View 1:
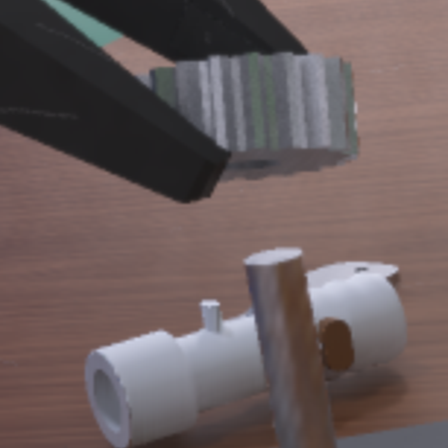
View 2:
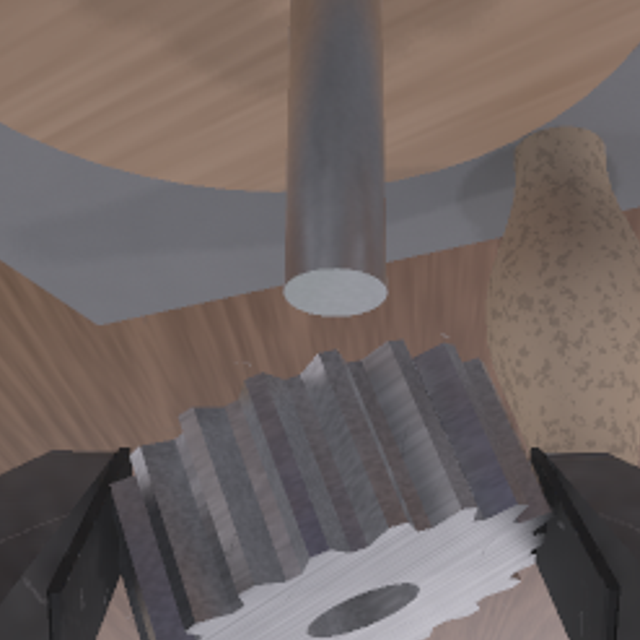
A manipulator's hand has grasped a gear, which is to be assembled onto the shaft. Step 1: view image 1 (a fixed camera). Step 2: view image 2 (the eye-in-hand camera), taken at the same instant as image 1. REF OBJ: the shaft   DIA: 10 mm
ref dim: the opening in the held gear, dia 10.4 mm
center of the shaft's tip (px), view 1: (273, 256)
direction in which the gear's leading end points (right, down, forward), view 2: [-0.36, -0.83, 0.42]
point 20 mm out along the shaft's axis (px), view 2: (335, 490)
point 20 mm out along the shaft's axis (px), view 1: (251, 142)
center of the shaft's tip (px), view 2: (335, 293)
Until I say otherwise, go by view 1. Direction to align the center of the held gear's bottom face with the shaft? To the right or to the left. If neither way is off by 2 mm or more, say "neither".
neither
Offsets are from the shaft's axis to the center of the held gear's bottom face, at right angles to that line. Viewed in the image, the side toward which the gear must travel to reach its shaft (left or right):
Right
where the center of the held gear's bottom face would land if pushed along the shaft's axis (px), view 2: (306, 293)
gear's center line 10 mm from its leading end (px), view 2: (342, 555)
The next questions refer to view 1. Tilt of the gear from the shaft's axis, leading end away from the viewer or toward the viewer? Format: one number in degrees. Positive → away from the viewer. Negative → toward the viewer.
-20
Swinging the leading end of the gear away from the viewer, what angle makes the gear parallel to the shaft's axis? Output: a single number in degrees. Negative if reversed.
20
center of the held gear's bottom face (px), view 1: (248, 165)
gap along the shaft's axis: 17 mm
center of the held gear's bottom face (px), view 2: (304, 457)
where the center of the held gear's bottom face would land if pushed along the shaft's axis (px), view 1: (266, 261)
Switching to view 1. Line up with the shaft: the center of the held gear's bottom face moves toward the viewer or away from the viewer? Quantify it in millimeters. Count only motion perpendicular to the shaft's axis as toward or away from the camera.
2 mm away
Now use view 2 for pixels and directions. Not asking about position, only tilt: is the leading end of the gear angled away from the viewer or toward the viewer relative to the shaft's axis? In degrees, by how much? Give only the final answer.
5 degrees away
